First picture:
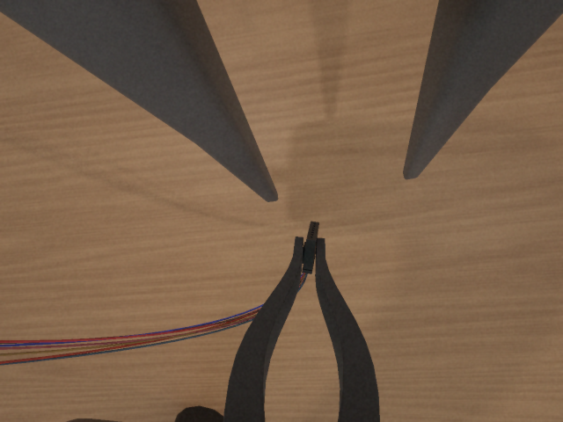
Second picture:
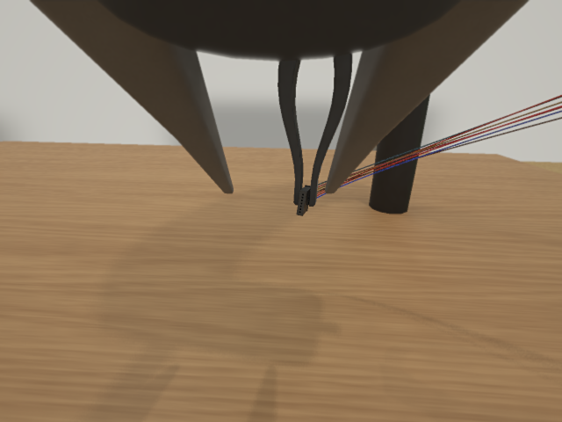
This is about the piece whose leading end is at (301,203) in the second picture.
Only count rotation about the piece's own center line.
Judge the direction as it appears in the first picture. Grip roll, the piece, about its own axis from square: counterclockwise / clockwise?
clockwise
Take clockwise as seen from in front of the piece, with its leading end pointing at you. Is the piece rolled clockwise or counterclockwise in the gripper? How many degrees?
clockwise, 5.4°
